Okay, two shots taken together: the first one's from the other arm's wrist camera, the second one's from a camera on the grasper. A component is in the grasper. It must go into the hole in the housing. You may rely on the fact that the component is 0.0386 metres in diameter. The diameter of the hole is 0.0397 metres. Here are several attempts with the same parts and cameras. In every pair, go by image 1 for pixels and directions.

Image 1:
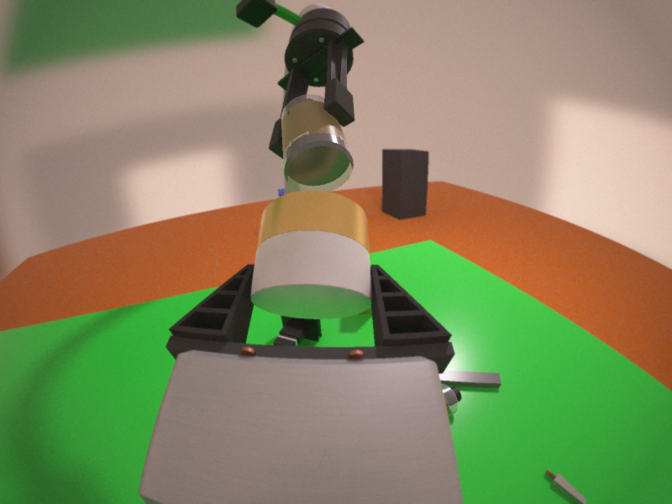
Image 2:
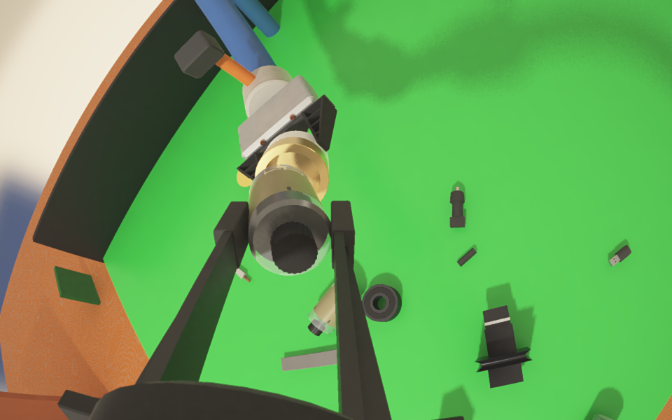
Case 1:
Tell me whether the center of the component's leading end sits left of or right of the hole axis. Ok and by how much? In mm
1.2 mm right
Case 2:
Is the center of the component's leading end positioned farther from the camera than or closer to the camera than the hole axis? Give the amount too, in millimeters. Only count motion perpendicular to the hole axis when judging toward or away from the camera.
4.1 mm closer
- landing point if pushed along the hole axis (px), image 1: (317, 219)
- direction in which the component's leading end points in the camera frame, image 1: [0.19, 0.83, -0.52]

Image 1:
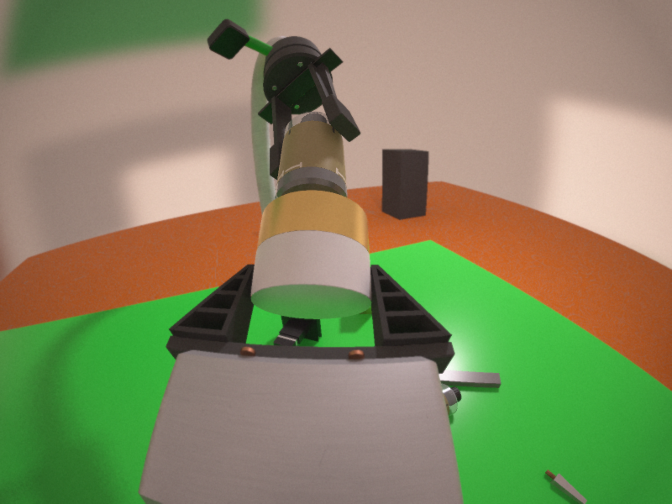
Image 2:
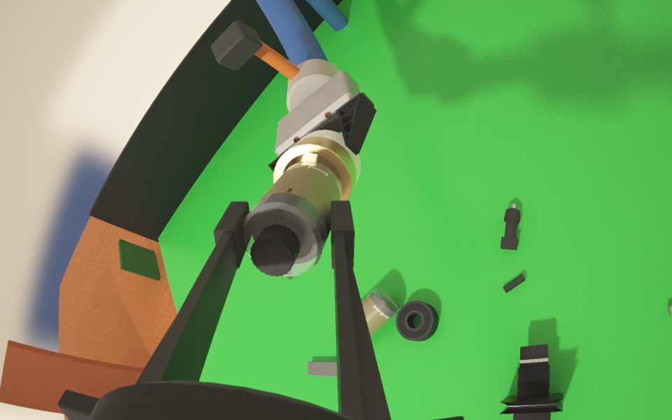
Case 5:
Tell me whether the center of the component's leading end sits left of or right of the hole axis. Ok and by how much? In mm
2.2 mm left
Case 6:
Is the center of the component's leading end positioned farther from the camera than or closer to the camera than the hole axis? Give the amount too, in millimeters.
2.0 mm farther
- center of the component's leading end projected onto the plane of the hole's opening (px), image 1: (309, 225)
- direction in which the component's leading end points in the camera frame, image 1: [0.04, 0.88, -0.48]

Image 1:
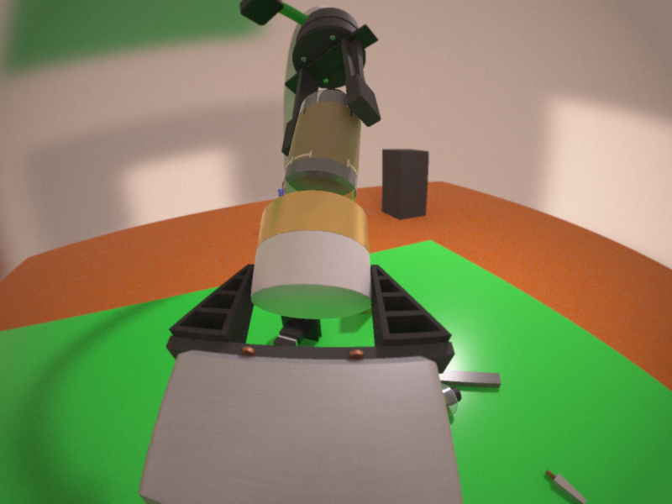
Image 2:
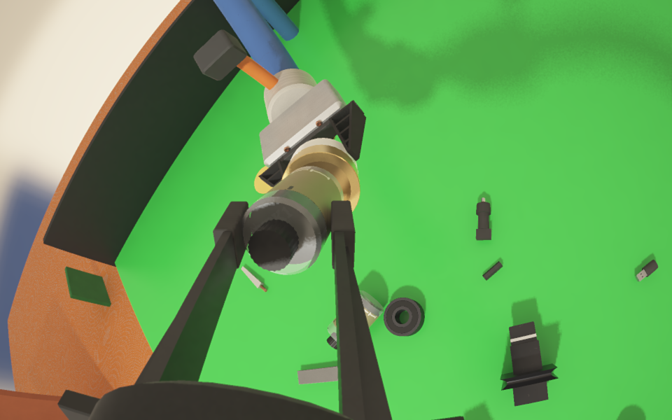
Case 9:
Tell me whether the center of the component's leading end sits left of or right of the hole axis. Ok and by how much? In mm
1.2 mm right
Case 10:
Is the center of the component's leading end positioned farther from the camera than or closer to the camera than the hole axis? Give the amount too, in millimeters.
4.0 mm closer
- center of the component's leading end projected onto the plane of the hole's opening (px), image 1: (317, 219)
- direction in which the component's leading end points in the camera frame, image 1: [-0.09, 0.95, -0.31]

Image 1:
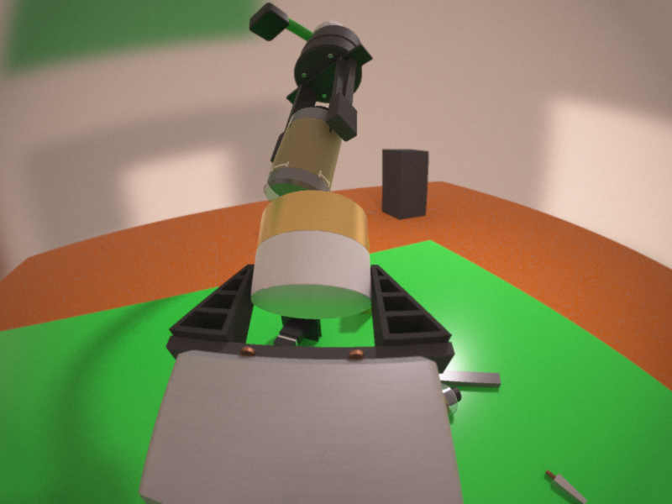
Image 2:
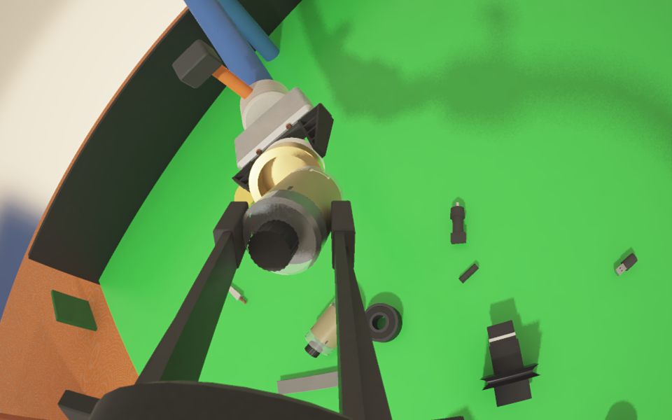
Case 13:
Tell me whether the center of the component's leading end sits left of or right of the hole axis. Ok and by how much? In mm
12.0 mm left
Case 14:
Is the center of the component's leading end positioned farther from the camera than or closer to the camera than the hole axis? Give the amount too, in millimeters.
14.5 mm farther
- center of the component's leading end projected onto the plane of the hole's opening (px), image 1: (290, 236)
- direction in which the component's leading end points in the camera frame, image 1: [-0.17, 0.92, -0.34]

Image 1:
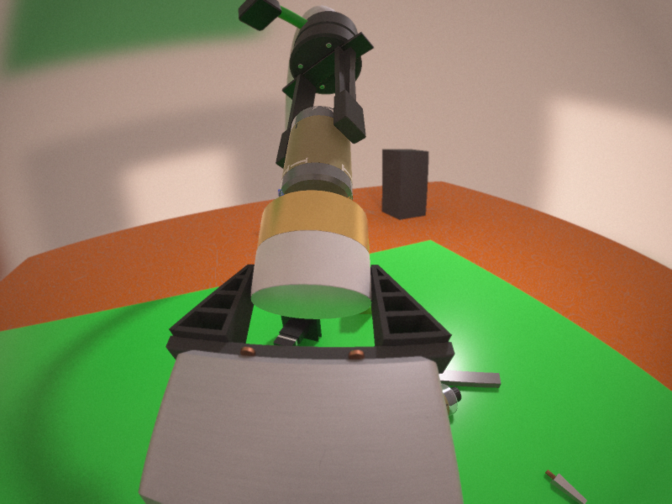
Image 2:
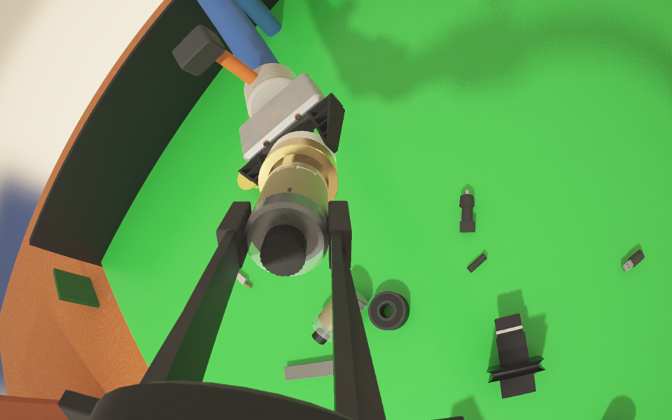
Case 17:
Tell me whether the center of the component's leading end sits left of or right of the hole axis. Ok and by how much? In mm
0.0 mm
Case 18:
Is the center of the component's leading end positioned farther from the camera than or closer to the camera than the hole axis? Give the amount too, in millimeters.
0.0 mm
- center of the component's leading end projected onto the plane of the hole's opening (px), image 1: (314, 223)
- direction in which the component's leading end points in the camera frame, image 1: [0.01, 0.89, -0.45]
